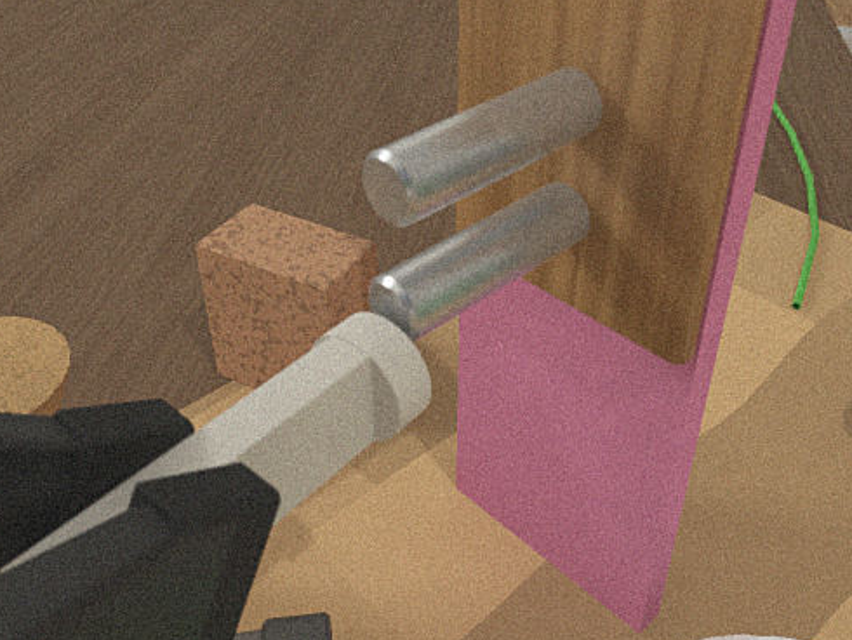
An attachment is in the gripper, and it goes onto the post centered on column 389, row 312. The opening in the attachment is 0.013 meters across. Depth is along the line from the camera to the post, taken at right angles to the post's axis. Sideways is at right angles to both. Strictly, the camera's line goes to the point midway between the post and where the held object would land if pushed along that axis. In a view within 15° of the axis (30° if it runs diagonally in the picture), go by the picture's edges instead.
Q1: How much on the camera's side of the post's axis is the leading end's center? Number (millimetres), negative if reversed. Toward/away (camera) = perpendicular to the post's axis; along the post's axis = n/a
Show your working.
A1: Leading end at (386, 363), post at (389, 312)
Gap along the axis ≈ 1.4 mm
Pushed straight on, it lands at (392, 359)
Its miss has a component of 21.0 px away from the camera
Scale that way ≈ 2.94 px/mm
Offset = 21.0 / 2.94 = 7.1 mm
Answer: -7.1

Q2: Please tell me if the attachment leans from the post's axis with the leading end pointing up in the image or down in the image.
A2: up

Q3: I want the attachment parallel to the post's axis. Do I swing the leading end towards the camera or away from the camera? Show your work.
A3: Leading end at (386, 363)
30 mm back along its center line: (254, 466)
If it were straight, that would be at (238, 454)
The difference has a component of 5.7 px towards the camera
At about 2.21 px/mm, that's 5.7 / 2.21 = 2.6 mm
Its rear end leans asin(2.6 / 30) = 5° that way, so its leading end points away from the camera
Answer: towards

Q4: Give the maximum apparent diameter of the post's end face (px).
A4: 63 px

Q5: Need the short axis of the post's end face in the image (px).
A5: 32 px

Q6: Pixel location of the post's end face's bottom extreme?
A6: (405, 340)

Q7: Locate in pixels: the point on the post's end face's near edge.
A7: (403, 303)

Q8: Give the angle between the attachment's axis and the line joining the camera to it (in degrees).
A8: 57°

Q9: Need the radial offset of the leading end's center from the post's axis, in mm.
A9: 10.1 mm
